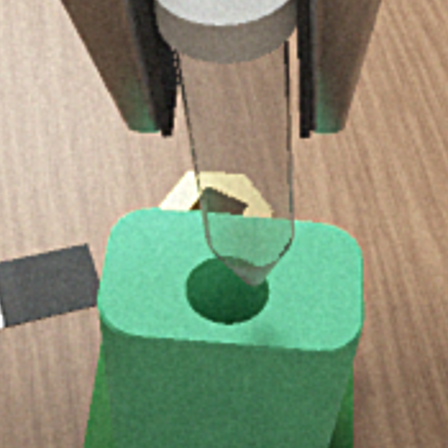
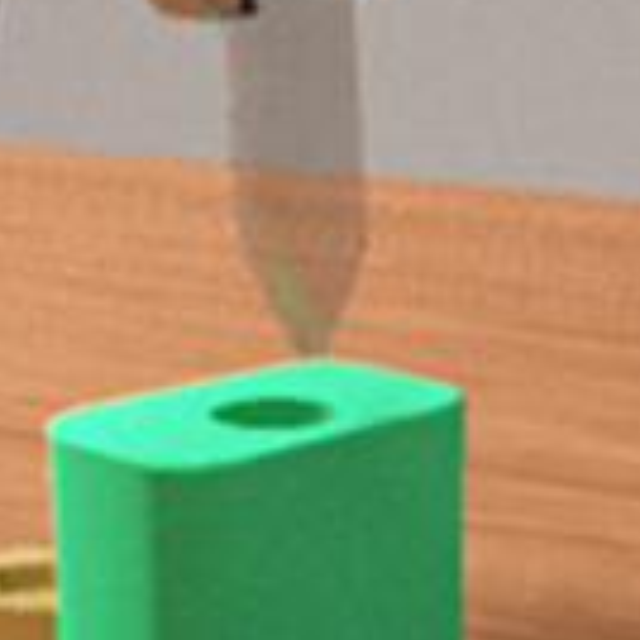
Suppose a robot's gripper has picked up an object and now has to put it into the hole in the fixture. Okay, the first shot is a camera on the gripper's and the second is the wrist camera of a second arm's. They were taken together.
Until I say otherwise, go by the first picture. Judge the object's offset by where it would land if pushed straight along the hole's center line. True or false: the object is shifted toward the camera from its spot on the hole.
True
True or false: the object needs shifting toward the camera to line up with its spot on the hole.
False
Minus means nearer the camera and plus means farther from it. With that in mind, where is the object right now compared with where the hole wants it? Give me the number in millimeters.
-1.9 mm
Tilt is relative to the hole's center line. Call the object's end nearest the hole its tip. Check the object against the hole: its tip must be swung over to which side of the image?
Left
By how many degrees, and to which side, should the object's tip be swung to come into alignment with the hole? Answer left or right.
7 degrees, left
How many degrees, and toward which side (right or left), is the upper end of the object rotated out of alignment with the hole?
7° to the left
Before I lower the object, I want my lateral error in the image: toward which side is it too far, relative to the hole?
The right.
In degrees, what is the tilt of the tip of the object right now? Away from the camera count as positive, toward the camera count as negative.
+2°
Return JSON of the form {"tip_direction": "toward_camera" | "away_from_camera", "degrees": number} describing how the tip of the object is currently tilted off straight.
{"tip_direction": "away_from_camera", "degrees": 2}
